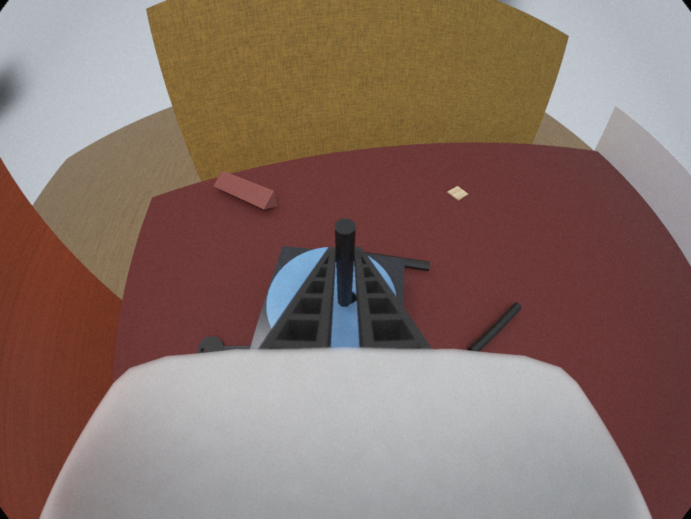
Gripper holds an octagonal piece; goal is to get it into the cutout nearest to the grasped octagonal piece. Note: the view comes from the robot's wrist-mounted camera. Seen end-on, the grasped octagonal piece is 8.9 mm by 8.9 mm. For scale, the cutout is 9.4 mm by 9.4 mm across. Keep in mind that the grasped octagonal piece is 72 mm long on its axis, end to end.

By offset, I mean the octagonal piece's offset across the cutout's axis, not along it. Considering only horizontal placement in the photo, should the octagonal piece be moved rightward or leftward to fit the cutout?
It should be moved rightward.

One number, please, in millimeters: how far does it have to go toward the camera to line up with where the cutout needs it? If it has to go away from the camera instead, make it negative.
-3.4 mm
